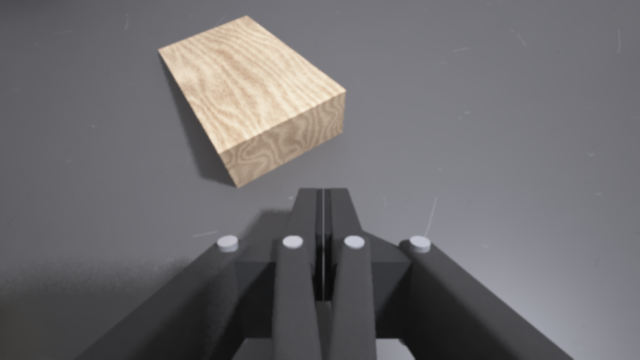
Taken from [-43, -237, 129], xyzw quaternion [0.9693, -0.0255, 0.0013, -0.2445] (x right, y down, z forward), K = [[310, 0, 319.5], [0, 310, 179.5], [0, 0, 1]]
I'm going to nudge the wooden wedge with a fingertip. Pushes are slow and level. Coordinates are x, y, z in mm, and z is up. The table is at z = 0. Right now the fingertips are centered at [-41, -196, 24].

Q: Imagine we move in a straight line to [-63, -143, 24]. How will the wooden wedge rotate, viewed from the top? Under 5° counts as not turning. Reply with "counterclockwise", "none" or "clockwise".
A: none
